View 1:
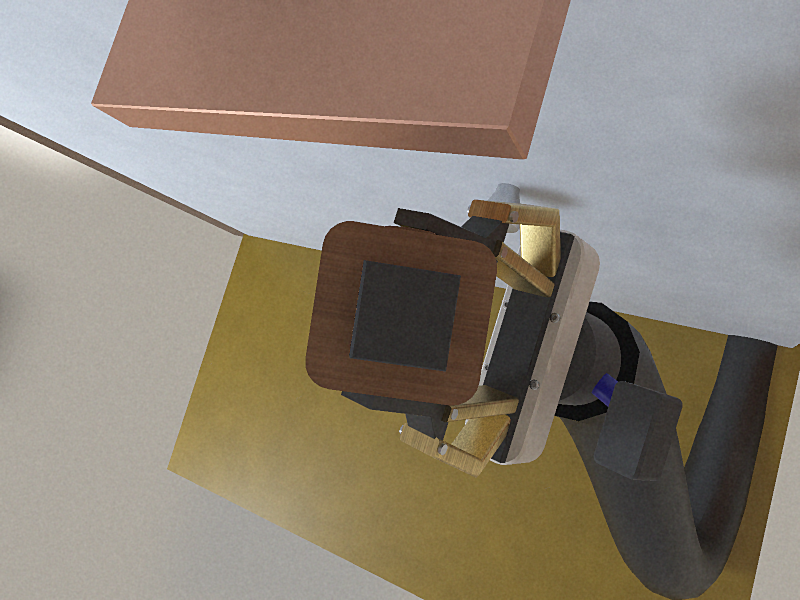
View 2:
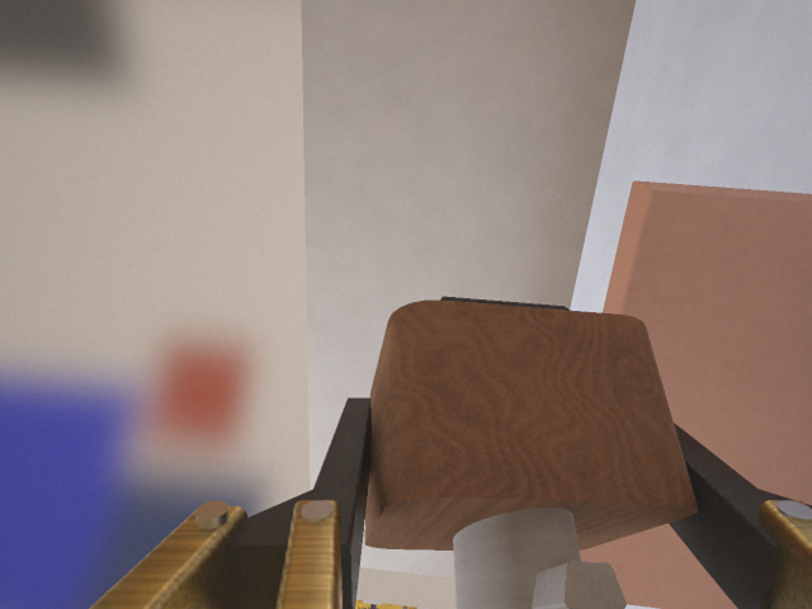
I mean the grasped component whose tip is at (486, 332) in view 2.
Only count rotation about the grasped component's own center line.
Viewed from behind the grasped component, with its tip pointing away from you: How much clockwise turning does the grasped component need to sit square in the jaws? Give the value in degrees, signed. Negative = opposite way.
-8
